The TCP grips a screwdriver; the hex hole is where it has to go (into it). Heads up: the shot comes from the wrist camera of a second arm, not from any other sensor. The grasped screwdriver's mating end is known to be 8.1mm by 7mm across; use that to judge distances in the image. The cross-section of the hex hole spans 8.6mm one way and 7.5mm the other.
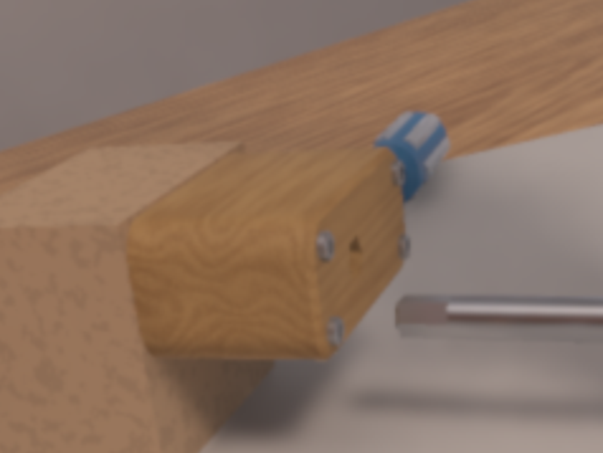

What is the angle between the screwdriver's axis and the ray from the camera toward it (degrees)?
72°

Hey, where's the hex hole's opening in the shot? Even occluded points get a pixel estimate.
[355, 259]

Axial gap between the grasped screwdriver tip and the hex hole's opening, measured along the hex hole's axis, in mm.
7.3 mm

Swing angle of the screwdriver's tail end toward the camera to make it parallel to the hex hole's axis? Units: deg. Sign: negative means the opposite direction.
-3

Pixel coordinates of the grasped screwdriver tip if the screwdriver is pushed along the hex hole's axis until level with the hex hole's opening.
[362, 315]

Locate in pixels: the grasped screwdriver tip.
[400, 316]

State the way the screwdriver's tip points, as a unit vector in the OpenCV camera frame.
[-0.93, -0.06, 0.35]

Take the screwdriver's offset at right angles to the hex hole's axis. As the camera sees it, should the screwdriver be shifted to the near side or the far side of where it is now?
the near side

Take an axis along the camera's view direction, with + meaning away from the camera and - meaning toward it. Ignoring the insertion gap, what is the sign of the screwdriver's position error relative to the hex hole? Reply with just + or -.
+

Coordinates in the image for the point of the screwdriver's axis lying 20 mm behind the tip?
[507, 317]
